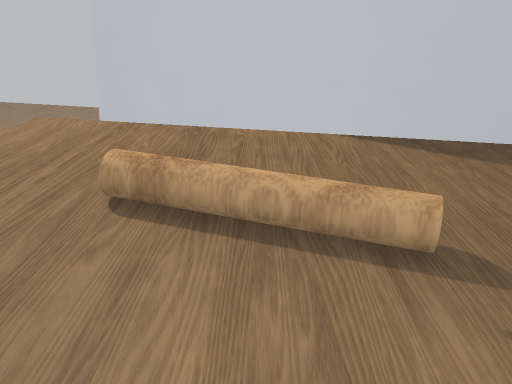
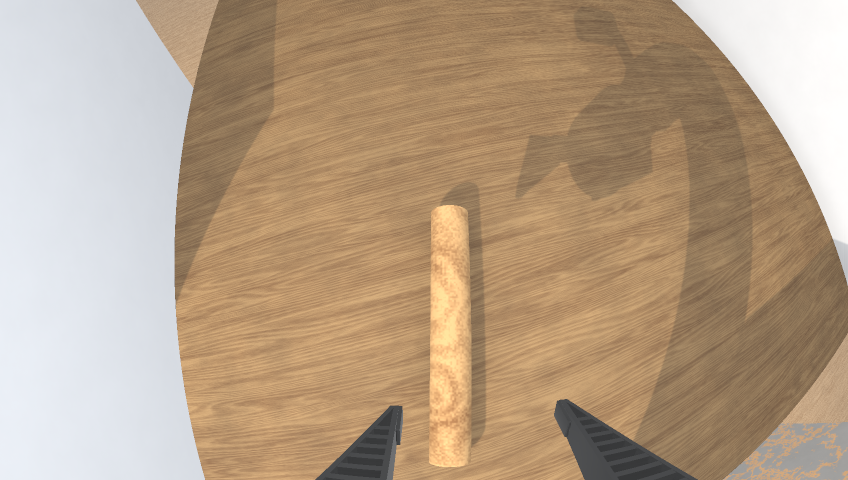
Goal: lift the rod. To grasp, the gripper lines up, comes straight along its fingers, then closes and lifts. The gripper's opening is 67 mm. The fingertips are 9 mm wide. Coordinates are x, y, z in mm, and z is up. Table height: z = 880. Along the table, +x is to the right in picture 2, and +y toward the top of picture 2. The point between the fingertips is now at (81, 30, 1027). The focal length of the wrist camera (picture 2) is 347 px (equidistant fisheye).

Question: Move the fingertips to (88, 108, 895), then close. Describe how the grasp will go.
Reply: It's held firmly, and lifts cleanly.

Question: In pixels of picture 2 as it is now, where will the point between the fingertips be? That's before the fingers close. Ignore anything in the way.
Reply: (463, 297)

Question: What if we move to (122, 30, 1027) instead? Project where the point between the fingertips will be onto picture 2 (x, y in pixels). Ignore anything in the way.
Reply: (569, 404)

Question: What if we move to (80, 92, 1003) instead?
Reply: (468, 286)
